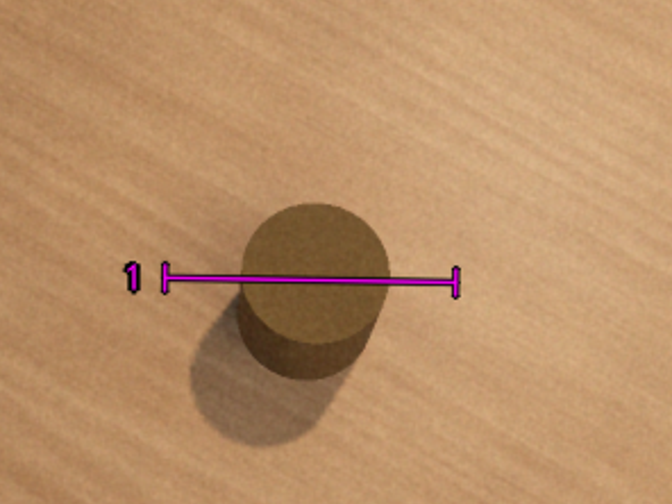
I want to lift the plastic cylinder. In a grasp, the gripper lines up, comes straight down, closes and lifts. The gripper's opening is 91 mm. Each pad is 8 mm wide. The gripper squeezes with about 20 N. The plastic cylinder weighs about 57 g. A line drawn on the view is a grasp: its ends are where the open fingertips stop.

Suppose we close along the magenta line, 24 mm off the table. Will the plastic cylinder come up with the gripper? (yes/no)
yes
